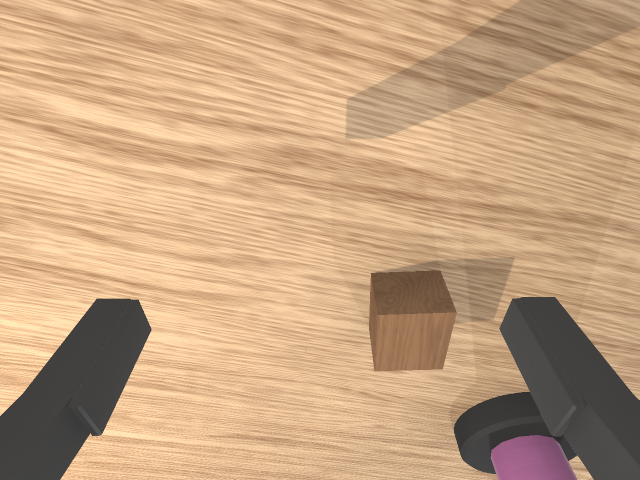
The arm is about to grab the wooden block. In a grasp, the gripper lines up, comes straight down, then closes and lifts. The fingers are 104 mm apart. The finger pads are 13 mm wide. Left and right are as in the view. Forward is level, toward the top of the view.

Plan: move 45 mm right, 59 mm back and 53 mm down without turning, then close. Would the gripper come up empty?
No.

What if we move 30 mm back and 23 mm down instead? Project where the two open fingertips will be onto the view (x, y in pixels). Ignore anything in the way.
(190, 321) and (457, 320)
